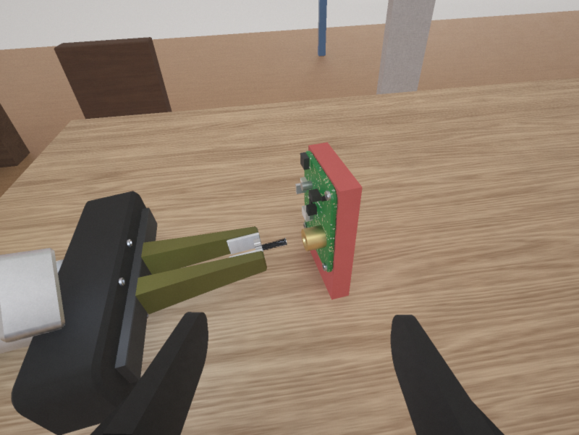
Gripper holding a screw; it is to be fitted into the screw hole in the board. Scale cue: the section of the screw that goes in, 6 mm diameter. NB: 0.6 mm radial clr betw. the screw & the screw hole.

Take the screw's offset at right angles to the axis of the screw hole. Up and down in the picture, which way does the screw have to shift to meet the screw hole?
Down
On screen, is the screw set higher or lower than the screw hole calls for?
higher
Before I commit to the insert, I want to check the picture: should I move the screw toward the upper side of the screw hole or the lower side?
Move it toward the lower side in the picture.
